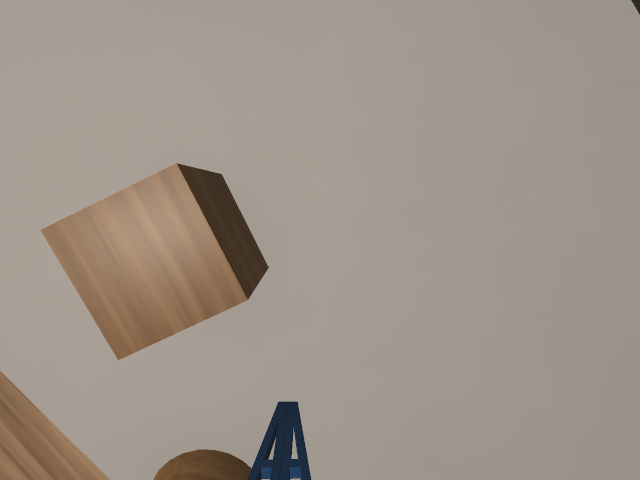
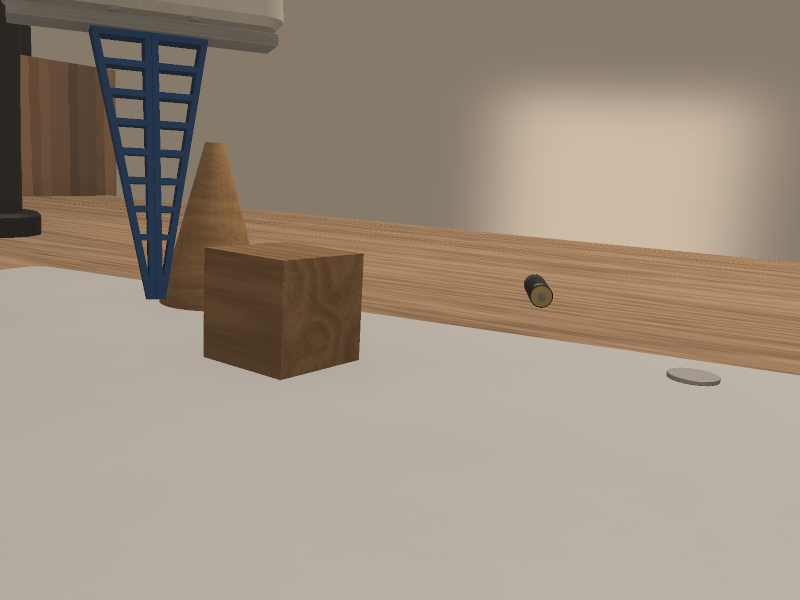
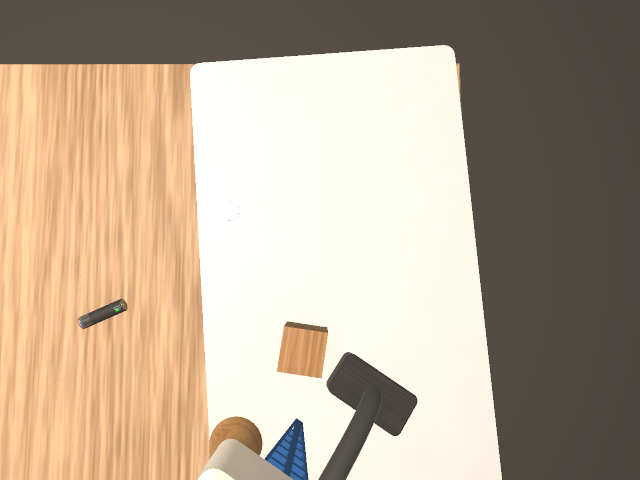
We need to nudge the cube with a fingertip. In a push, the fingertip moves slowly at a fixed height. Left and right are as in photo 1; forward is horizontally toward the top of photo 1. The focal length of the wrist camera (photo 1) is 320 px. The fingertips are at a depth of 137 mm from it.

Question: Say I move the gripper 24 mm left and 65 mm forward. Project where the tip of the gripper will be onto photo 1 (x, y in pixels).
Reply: (225, 257)

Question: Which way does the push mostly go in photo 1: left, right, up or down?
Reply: up

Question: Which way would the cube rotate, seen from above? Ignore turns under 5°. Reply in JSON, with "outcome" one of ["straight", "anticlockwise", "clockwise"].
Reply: {"outcome": "anticlockwise"}
